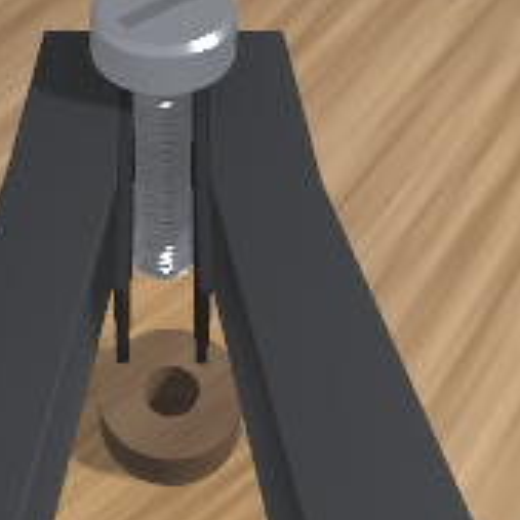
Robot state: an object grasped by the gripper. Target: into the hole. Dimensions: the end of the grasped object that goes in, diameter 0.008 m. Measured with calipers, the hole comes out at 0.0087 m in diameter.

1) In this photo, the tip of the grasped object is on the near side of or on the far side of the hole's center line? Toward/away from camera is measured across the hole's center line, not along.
Near side

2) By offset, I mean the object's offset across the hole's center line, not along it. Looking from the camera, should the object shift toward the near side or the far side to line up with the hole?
Far side

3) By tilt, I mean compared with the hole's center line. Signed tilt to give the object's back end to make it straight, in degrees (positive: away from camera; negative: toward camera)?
-3°

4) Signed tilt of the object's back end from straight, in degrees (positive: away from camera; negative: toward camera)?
+3°

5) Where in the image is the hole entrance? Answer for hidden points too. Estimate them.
(171, 390)

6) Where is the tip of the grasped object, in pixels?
(163, 257)

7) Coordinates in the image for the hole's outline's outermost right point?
(199, 391)

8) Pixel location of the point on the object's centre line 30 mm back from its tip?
(163, 73)

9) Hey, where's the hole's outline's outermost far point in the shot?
(171, 365)

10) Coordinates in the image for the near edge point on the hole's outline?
(170, 416)

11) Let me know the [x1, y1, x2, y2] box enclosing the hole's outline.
[142, 365, 199, 416]

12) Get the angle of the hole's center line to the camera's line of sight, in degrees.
30°

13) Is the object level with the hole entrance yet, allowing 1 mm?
No

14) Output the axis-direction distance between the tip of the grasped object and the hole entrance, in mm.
37.3 mm

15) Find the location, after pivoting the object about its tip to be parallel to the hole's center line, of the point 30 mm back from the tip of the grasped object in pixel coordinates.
(164, 84)

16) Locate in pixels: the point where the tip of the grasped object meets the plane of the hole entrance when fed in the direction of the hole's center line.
(162, 408)
